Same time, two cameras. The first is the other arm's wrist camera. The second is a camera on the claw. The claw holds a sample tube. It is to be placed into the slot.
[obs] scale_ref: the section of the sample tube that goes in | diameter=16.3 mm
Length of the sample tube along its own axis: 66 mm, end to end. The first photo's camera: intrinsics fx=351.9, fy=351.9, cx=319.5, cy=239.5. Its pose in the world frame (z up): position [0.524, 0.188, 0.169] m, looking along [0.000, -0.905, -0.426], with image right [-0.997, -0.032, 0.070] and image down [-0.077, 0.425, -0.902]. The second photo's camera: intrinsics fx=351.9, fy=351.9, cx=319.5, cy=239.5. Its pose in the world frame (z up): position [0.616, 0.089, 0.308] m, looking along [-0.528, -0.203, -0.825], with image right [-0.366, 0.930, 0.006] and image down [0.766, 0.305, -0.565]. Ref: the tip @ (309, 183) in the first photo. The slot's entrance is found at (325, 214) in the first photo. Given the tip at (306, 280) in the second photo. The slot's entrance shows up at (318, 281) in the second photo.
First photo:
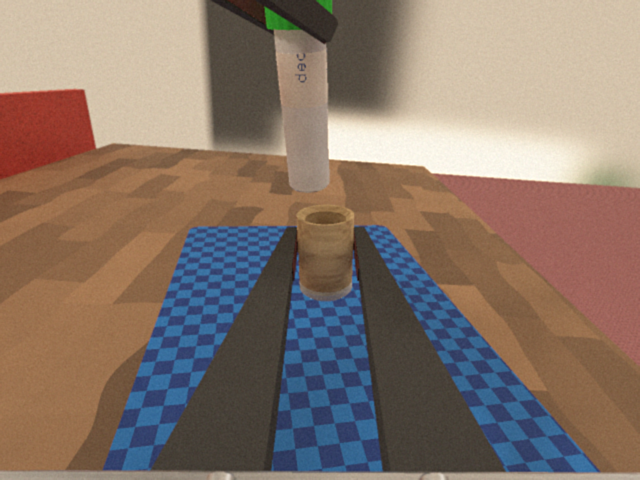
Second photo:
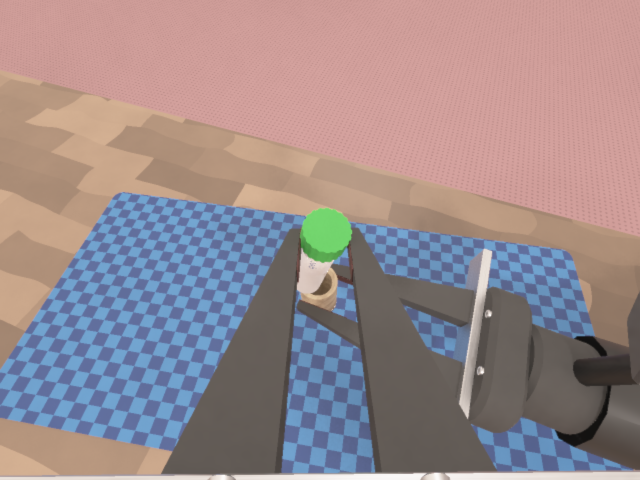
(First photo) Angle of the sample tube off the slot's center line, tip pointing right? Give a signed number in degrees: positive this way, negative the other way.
+2
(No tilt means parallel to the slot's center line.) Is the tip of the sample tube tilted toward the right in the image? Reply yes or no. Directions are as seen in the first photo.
yes
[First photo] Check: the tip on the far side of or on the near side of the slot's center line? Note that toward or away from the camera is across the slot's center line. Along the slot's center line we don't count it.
Far side
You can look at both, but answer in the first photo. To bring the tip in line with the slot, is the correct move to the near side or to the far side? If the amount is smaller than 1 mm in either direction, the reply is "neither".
Near side
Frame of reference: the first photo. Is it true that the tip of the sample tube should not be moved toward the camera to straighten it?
No
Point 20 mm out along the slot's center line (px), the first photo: (325, 165)
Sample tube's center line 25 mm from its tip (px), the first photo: (305, 122)
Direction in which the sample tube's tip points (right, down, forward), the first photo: [0.04, 0.80, 0.60]
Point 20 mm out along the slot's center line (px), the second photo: (317, 266)
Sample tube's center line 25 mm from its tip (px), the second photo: (312, 265)
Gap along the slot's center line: 11.6 mm
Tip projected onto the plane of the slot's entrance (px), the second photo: (307, 288)
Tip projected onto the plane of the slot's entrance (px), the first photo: (310, 210)
